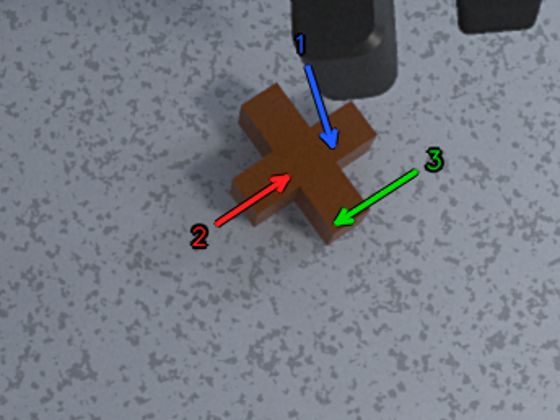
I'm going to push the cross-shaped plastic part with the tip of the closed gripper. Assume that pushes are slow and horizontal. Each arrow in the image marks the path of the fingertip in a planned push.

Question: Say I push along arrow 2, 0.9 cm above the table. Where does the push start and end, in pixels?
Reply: From (217, 223) to (286, 177)

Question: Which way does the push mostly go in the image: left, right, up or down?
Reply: right

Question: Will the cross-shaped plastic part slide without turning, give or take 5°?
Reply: Yes
